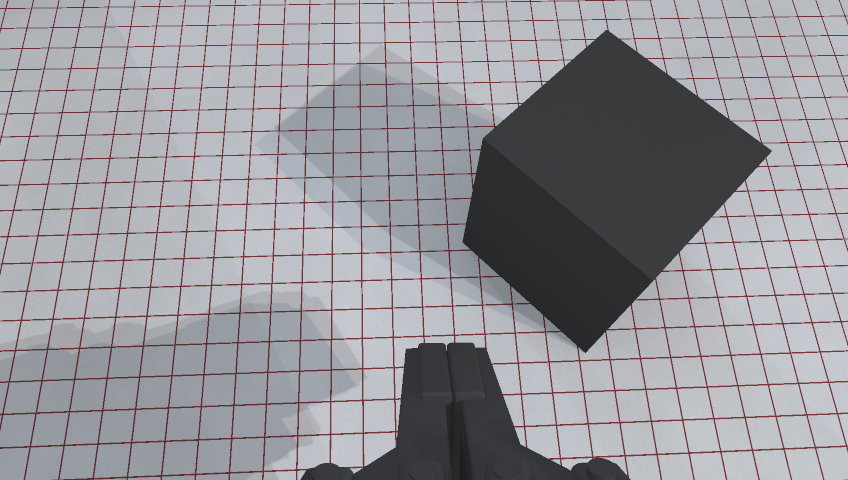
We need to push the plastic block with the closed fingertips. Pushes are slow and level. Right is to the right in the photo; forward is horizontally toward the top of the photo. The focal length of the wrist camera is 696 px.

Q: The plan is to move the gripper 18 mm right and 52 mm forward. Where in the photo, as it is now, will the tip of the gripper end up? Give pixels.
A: [514, 183]

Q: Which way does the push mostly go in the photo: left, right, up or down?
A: up

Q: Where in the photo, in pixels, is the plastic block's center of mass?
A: [595, 203]

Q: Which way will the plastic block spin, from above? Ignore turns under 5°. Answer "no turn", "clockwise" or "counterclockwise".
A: clockwise
